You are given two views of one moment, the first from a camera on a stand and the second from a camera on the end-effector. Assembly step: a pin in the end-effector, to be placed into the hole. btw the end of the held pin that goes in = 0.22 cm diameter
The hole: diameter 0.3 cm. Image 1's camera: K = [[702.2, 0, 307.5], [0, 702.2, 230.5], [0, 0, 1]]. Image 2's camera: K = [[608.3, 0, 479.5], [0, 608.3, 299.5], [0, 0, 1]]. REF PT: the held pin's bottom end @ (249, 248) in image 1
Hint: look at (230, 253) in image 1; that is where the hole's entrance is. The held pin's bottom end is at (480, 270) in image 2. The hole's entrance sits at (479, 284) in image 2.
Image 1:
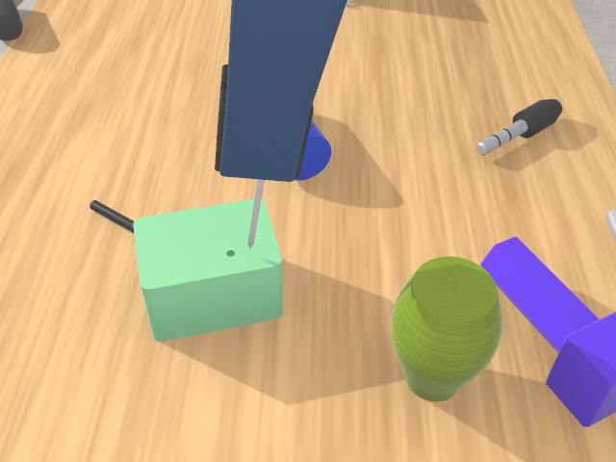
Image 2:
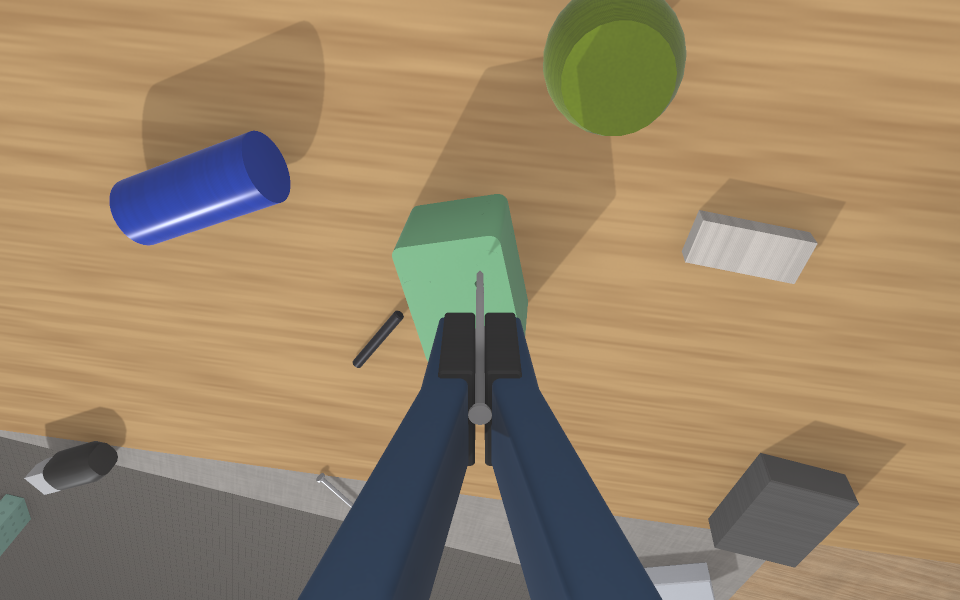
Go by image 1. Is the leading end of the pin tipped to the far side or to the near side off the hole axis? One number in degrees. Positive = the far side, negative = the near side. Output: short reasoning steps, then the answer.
Leading end at (249, 248)
30 mm back along its center line: (258, 191)
If it were straight, that would be at (244, 183)
The difference has a component of 8.1 px to the near side
At about 2.16 px/mm, that's 8.1 / 2.16 = 3.7 mm
Its rear end leans asin(3.7 / 30) = 7° that way, so its leading end points to the far side
Answer: 7
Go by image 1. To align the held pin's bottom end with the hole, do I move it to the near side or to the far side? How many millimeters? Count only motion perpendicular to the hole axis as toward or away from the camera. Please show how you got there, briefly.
Image 1: leading end at (249, 248), hole at (230, 253)
Image 2: leading end at (480, 270), hole at (479, 284)
Let g be the gap along the axis, d the offset away from image 1's camera, and s the offset to the right in image 1
s ≈ 6.7 mm
In image 1 it looks 0.9 mm out along the axis: 0.68 g + 0.73 d - 0.01 s = 0.9
In image 2 it looks -0.6 mm across the axis (right is positive): -0.96 d - 0.26 s = -0.6
Solving: g = 2.7 mm, d = -1.2 mm
Answer: 1.2 mm to the far side
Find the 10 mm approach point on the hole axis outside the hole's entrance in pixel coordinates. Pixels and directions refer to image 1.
(228, 233)
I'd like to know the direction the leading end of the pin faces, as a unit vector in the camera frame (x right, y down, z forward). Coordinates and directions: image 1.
[-0.16, 0.61, 0.78]
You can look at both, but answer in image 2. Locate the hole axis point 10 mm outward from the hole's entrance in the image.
(475, 302)
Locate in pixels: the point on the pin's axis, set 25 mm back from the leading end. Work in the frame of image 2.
(480, 308)
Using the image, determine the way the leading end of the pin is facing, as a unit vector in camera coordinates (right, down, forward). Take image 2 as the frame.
[0.00, -0.45, 0.89]
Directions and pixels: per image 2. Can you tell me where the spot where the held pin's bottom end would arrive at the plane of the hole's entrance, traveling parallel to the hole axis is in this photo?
(480, 266)
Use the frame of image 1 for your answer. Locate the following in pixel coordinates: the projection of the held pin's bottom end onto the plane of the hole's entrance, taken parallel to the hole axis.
(250, 254)
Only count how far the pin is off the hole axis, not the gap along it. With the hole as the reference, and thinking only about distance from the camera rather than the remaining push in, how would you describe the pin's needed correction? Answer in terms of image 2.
Further from the camera
